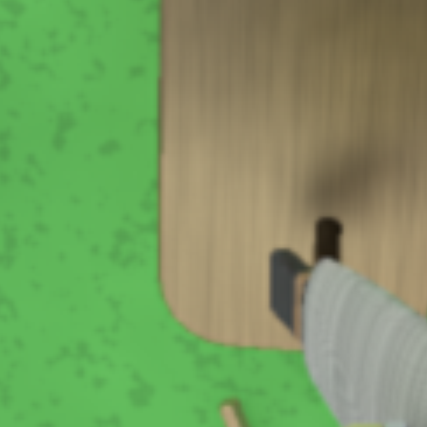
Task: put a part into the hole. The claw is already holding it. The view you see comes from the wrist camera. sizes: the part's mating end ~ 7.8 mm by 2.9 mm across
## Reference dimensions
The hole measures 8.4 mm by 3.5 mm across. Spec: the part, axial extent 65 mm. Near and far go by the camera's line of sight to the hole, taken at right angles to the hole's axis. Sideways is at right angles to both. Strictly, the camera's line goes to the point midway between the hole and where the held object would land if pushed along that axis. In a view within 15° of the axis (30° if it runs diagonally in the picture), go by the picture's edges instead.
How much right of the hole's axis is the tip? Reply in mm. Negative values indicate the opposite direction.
-3.9
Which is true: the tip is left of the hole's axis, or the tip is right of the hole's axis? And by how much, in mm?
left, 3.9 mm
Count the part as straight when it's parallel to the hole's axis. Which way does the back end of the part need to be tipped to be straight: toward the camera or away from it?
The back end needs to be tipped away from the camera.
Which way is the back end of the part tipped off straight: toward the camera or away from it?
The back end is tipped toward the camera.
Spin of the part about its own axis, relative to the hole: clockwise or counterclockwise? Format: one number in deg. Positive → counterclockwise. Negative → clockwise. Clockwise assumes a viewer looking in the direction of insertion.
1
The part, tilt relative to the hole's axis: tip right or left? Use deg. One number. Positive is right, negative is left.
-24
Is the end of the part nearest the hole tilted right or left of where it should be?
left
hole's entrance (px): [327, 248]
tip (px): [280, 279]
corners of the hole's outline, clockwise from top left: [315, 216], [343, 218], [339, 279], [312, 277]
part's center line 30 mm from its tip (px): [381, 380]
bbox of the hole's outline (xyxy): [312, 216, 343, 279]
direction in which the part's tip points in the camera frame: [-0.47, -0.20, 0.86]
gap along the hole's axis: 12.8 mm
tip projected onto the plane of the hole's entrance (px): [297, 238]
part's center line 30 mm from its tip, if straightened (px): [222, 416]
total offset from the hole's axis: 3.9 mm
